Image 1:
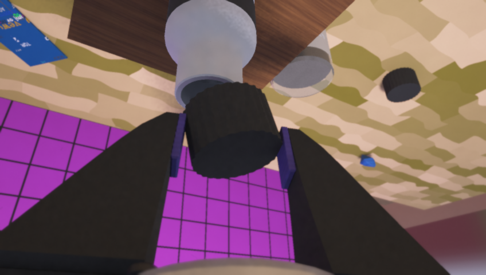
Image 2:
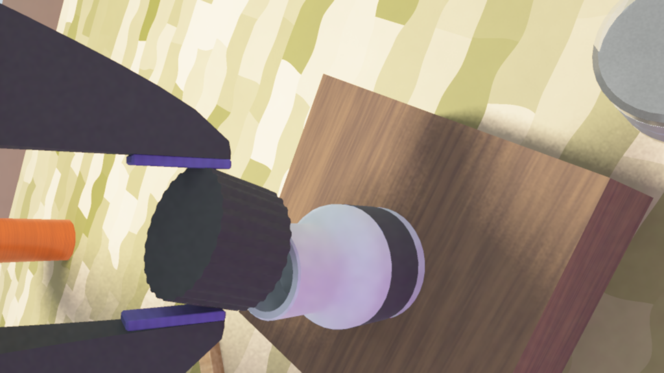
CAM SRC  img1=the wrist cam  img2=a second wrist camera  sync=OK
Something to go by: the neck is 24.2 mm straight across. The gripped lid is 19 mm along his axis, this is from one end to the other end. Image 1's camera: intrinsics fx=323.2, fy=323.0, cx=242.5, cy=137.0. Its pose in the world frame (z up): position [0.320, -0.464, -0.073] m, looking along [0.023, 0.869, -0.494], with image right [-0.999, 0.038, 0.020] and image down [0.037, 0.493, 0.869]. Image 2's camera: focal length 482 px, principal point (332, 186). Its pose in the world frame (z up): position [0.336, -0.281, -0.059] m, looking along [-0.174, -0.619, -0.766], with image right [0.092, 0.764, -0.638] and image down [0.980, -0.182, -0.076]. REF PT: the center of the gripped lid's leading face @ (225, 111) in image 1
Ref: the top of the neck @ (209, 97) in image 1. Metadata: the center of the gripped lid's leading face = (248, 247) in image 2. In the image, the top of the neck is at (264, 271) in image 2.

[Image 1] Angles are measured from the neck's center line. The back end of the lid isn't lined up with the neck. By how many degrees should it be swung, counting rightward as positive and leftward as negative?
-13°

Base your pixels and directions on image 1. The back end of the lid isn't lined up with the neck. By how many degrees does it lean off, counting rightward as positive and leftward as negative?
+13°

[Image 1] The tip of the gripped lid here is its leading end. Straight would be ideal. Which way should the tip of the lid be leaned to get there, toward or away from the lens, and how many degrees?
Toward the lens, 3°
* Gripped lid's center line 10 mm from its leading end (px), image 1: (232, 135)
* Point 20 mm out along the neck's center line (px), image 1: (207, 147)
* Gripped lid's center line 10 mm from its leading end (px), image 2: (214, 239)
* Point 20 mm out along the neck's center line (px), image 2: (195, 276)
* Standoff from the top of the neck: 5.5 mm
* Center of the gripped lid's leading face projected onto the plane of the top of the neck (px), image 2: (265, 247)
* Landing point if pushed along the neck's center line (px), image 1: (225, 98)

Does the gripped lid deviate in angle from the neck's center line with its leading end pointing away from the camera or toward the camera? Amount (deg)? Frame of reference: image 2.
Toward, 2 deg

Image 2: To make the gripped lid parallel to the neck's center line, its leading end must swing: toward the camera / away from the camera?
Away

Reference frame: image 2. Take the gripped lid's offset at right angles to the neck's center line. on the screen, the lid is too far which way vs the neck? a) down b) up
b
